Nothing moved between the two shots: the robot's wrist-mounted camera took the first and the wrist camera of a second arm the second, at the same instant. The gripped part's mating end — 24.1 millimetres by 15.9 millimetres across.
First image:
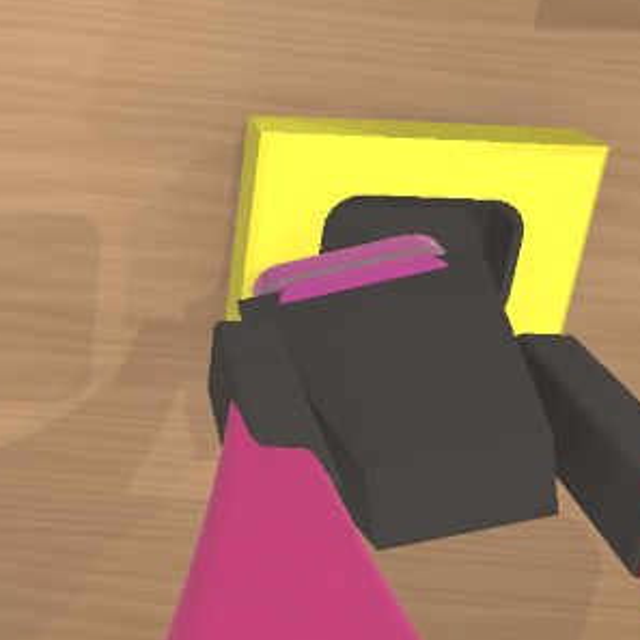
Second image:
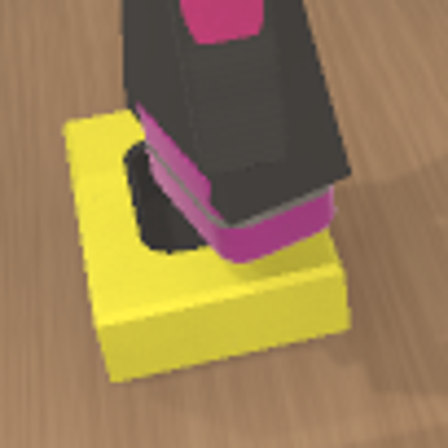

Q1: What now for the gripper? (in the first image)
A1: Turn the gripped part 17 deg clockwise, as seen from its rear end. Move the gripped part 9.5 mm right and 4.1 mm up in the image. Then guide it straight in.

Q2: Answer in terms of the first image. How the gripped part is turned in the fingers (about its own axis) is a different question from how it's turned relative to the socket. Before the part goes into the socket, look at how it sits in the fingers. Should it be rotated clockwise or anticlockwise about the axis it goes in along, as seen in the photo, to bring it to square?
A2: It should be rotated clockwise.

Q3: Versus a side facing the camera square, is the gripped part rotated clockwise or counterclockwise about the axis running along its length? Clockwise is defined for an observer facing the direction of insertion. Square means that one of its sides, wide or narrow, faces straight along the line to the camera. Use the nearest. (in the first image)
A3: clockwise
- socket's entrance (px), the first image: (417, 263)
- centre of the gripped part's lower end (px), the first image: (348, 303)
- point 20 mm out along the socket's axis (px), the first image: (473, 327)
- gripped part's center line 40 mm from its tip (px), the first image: (450, 472)
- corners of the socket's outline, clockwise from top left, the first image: (333, 199), (523, 207), (497, 322), (316, 316)
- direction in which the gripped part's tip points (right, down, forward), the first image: [0.00, -0.40, 0.92]
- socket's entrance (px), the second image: (199, 184)
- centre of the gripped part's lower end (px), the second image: (243, 197)
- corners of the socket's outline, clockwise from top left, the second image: (126, 145), (242, 122), (278, 227), (150, 254)
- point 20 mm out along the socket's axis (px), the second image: (173, 50)
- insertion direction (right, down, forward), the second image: [0.07, 0.72, 0.69]
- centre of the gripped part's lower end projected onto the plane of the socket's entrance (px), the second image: (246, 219)
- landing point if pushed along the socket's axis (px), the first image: (342, 292)

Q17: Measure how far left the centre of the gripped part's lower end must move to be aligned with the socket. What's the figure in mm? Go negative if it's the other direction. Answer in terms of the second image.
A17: 5.2

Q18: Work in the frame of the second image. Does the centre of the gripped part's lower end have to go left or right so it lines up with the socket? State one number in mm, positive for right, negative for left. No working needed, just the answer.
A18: -5.2
